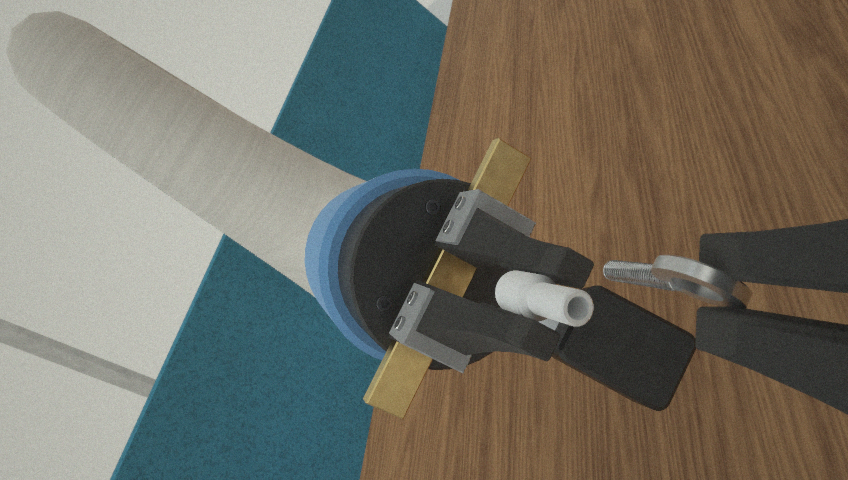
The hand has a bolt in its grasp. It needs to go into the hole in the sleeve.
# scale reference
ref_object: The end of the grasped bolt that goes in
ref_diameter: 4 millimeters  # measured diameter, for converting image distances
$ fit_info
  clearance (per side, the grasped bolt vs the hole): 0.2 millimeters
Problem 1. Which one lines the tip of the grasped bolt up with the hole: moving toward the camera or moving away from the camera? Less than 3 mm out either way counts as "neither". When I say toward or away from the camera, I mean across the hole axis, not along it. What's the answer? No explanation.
toward

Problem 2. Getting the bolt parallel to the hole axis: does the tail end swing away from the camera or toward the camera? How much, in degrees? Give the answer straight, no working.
away, 2°

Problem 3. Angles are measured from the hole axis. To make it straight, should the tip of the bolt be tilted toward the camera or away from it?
The tip should be tilted 2° toward the camera.

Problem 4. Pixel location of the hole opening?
(578, 308)

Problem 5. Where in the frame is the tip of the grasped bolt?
(612, 270)

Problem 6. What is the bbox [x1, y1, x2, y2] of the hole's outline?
[567, 296, 588, 320]

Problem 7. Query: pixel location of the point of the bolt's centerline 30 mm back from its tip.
(732, 286)

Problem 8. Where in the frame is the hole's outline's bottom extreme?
(576, 320)

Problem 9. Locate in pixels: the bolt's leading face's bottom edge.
(610, 280)

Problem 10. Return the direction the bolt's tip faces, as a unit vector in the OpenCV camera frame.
[-0.23, -0.02, 0.97]

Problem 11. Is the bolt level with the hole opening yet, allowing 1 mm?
yes

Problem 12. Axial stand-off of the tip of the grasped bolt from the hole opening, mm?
0.4 mm

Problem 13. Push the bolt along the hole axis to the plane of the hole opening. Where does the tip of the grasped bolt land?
(610, 270)
